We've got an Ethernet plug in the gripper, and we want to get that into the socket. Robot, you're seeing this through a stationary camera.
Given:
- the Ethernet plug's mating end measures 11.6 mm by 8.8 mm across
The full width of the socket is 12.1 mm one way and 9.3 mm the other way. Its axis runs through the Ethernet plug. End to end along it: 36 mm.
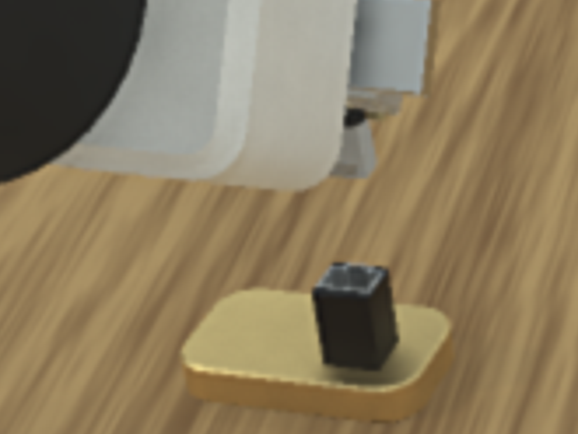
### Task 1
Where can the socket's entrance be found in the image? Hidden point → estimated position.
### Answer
(349, 279)

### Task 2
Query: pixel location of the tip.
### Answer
(349, 171)

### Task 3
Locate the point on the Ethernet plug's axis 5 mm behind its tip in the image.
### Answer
(345, 152)

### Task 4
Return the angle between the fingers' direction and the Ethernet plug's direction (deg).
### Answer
57

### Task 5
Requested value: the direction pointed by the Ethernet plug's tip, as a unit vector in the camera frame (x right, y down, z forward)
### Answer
[0.15, 0.84, 0.51]

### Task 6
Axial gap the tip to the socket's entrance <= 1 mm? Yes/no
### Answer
No

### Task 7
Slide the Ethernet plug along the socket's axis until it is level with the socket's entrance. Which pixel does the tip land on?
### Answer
(365, 275)

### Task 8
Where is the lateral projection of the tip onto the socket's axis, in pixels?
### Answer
(333, 175)

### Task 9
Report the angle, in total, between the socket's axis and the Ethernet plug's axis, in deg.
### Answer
3
